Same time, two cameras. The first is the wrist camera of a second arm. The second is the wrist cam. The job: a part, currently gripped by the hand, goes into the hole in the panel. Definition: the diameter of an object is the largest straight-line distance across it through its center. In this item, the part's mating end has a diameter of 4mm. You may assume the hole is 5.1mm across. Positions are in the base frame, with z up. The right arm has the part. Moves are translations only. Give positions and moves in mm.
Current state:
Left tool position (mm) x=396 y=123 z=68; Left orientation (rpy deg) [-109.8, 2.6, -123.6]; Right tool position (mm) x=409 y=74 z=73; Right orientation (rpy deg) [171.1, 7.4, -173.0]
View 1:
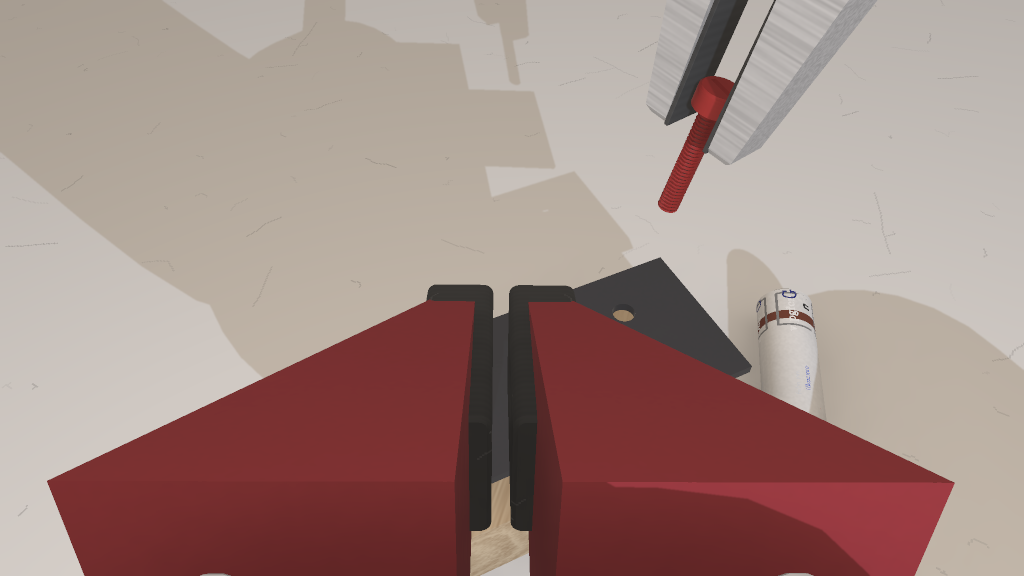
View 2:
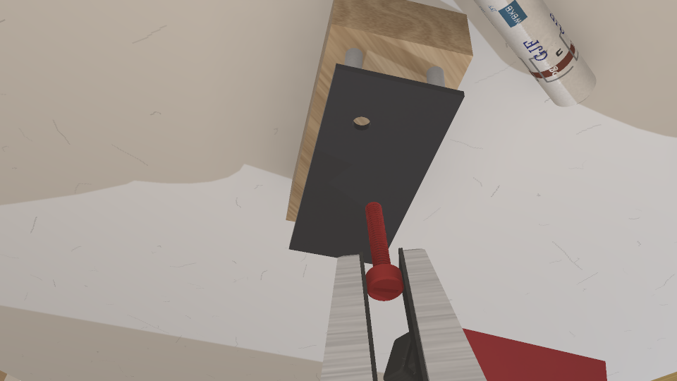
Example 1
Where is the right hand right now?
x=409 y=74 z=73
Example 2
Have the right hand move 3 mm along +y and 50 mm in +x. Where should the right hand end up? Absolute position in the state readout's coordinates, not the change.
x=459 y=77 z=73
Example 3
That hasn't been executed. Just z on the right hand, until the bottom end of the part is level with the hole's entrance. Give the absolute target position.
x=409 y=74 z=40
